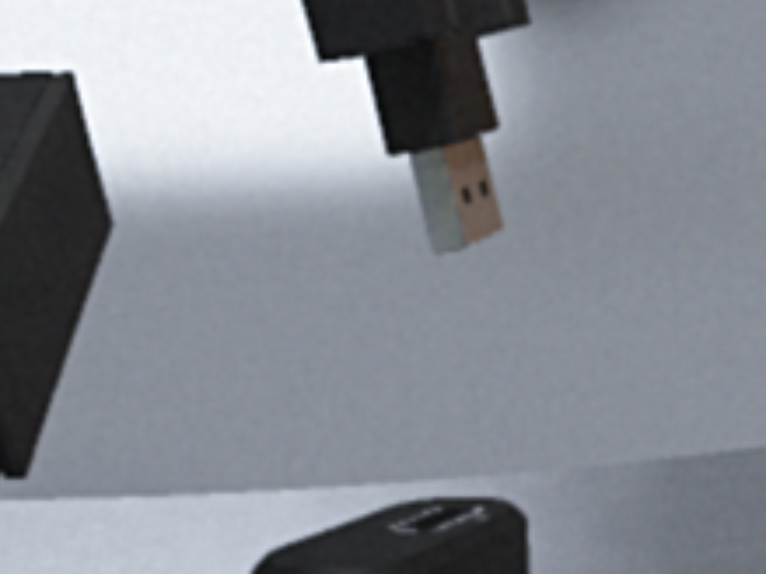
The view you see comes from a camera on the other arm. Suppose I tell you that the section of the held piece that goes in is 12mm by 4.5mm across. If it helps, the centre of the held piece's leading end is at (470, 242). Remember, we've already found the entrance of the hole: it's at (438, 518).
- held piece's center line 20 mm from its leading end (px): (429, 77)
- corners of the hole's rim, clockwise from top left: (392, 528), (443, 507), (481, 509), (433, 530)
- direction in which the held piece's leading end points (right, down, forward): [0.24, 0.97, 0.00]
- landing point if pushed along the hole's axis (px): (485, 508)
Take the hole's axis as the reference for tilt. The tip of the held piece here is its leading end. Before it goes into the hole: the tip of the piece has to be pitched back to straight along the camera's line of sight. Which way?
Toward the lens
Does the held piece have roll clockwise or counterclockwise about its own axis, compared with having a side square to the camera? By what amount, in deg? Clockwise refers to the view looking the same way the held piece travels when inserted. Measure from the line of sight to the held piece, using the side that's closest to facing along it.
clockwise, 25°
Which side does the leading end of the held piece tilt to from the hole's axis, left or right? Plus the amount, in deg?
right, 11°
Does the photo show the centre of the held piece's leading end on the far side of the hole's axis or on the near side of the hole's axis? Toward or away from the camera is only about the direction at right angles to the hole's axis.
far side
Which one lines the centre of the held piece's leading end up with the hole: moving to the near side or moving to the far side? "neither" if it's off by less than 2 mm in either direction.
near side
